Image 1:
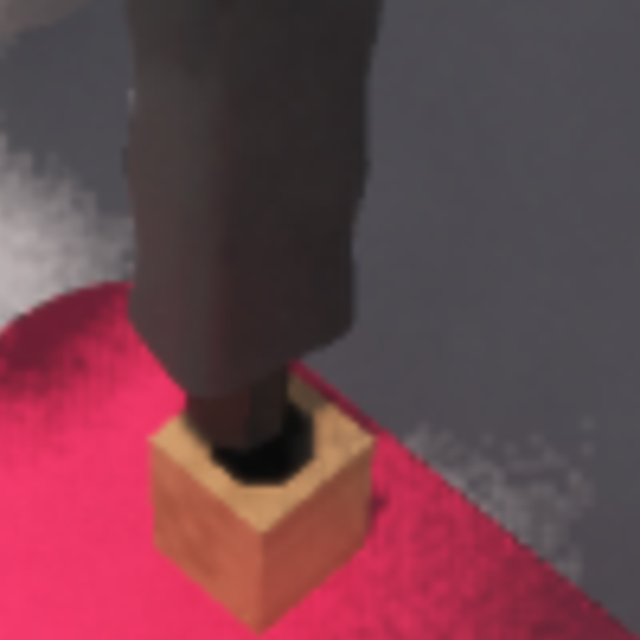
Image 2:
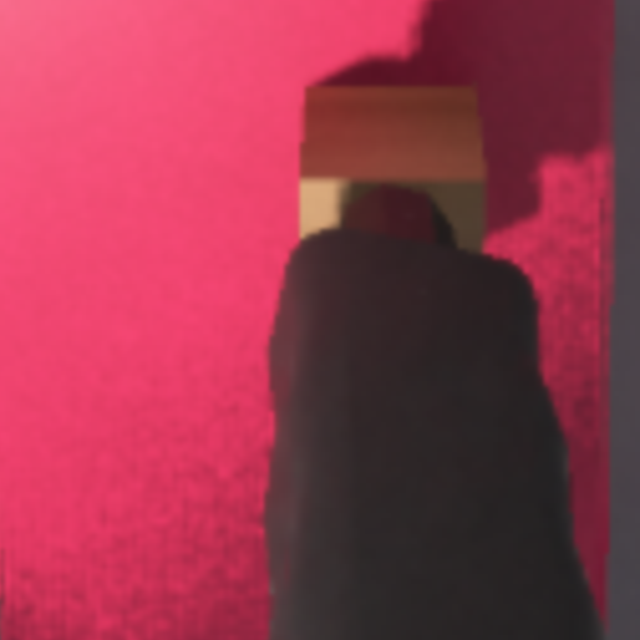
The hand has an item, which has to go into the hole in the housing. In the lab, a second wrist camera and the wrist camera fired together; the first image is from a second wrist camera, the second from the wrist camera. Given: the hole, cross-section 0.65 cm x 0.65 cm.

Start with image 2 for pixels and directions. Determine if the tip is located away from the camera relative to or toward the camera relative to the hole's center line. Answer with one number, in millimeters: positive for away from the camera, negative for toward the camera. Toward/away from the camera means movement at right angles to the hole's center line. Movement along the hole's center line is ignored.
-2.3
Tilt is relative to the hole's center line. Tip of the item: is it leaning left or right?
Left.
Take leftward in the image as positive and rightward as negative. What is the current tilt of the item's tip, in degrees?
2°
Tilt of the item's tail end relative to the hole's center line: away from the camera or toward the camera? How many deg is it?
0°
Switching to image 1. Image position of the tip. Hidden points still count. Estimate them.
[237, 416]
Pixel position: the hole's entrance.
[261, 439]
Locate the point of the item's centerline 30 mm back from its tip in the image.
[249, 107]
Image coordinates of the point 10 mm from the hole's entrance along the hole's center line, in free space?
[263, 349]
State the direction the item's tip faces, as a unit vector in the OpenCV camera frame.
[-0.03, 0.50, 0.86]
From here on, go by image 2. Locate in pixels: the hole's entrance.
[393, 267]
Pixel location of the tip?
[392, 231]
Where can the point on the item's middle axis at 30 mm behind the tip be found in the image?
[420, 550]
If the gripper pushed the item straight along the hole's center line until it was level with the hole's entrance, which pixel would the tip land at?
[392, 229]
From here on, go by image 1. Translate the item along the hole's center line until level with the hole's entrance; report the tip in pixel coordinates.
[237, 418]
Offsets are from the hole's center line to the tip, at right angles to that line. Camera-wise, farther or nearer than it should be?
Farther
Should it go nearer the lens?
Yes
